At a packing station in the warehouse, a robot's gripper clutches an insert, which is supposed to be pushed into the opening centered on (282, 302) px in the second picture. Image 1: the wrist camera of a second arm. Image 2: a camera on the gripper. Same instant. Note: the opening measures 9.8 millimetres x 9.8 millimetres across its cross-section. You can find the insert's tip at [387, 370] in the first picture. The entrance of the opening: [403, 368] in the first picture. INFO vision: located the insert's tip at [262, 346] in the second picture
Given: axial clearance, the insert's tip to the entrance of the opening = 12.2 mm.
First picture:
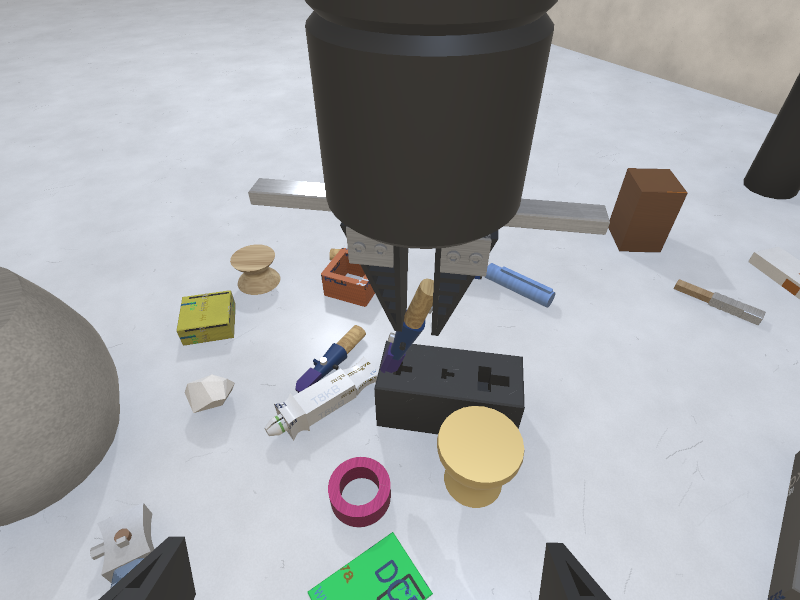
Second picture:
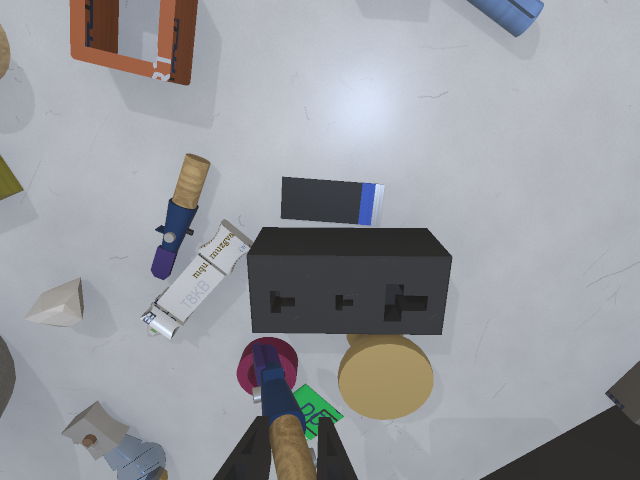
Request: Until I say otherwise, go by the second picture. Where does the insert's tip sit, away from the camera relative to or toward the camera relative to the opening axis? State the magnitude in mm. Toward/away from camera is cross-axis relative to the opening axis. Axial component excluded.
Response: away, 13.5 mm
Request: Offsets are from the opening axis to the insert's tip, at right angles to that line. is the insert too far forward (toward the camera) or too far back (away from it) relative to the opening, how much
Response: too far back, 13.5 mm
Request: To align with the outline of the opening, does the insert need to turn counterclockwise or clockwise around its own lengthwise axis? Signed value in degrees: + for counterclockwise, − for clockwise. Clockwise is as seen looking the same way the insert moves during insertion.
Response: 0.0
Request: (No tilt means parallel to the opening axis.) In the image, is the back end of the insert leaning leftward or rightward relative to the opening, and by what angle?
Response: Rightward, 17.7°
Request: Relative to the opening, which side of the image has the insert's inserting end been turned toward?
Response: Left
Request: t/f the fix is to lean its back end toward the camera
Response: false
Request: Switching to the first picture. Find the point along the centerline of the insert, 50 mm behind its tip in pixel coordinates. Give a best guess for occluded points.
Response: [420, 305]
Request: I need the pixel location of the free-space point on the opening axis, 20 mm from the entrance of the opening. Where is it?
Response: [403, 344]
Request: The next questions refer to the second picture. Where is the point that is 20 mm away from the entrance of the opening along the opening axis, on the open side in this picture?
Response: [275, 331]
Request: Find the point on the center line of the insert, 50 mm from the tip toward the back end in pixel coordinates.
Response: [293, 463]
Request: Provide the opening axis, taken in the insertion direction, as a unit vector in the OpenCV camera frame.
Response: [0.02, -0.34, 0.94]
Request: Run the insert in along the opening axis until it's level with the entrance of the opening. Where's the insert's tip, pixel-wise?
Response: [267, 328]
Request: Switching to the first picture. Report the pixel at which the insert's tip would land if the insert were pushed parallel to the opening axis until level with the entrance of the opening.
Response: [387, 384]
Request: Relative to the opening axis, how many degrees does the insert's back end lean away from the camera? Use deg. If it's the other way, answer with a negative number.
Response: -2.2
